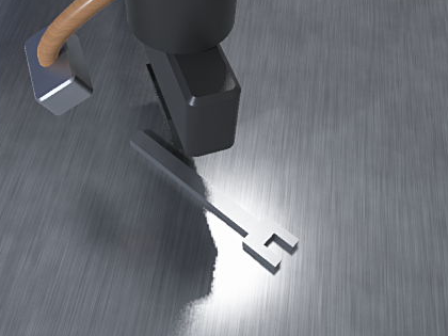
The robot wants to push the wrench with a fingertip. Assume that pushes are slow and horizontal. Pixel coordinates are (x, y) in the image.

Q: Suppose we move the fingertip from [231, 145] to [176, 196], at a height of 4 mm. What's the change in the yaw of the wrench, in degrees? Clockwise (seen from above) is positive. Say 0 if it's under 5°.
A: -26
